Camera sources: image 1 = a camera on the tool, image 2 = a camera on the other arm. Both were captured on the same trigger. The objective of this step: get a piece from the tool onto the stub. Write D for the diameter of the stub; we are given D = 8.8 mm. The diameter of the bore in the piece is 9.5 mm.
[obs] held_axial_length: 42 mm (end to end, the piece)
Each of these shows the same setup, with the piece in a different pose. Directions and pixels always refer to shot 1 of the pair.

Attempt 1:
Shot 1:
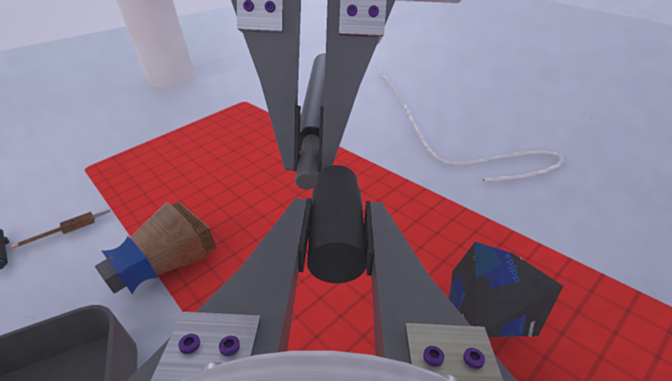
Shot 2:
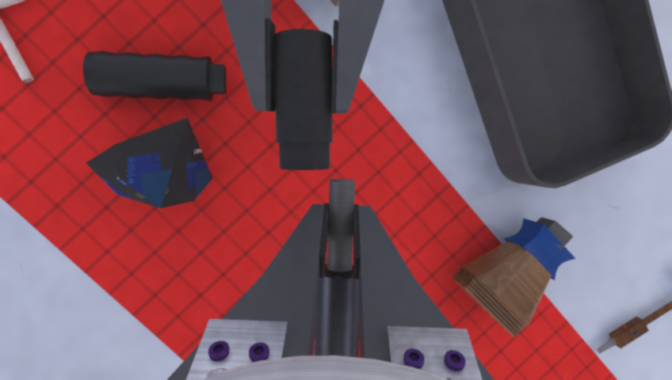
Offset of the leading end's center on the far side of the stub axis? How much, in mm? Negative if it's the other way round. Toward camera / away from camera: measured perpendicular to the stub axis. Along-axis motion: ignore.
-4.2
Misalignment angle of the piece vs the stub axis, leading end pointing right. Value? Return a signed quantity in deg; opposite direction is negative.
-2
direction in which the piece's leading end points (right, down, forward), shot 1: [0.00, -0.61, 0.79]

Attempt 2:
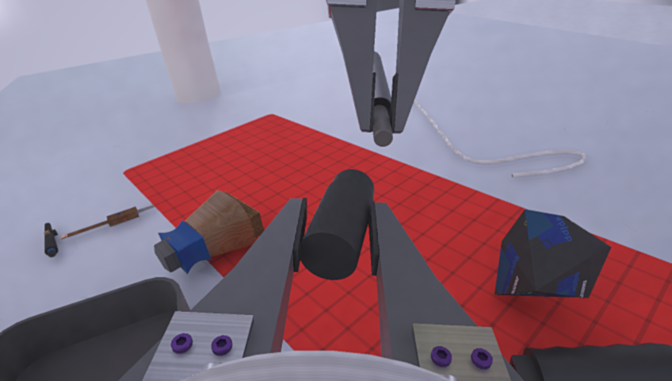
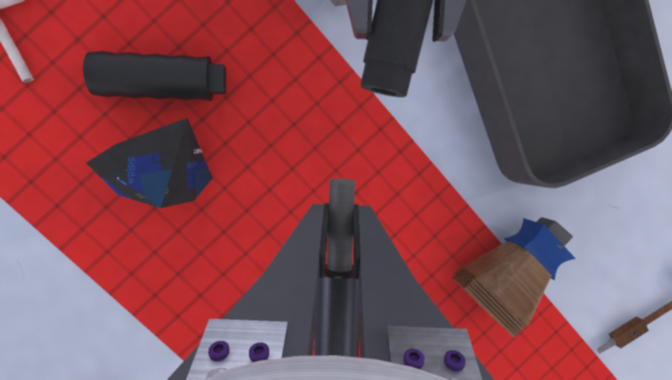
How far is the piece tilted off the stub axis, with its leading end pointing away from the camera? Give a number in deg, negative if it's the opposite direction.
3
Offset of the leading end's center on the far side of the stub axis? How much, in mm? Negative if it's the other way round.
5.2
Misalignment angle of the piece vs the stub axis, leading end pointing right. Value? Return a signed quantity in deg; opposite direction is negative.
11
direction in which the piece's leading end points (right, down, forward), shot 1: [0.22, -0.51, 0.83]

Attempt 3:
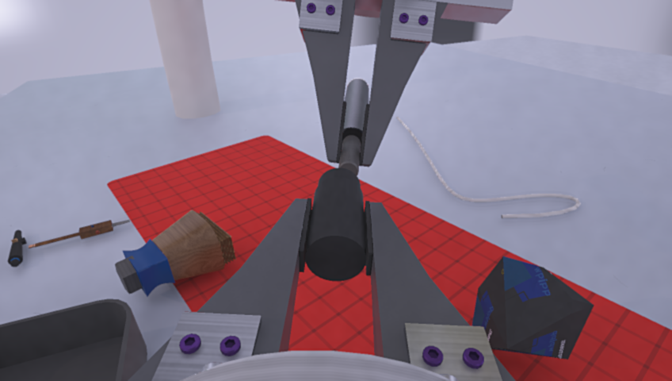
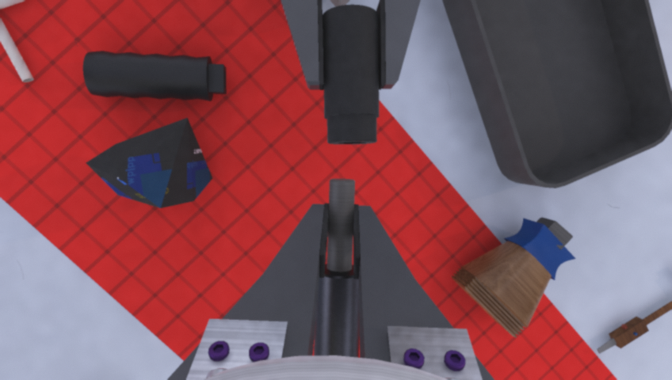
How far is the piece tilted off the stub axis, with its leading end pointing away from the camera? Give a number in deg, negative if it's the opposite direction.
-3
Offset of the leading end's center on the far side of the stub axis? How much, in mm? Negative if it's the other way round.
0.7
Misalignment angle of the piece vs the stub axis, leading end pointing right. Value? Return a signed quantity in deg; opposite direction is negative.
-3
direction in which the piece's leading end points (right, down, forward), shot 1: [0.03, -0.54, 0.84]
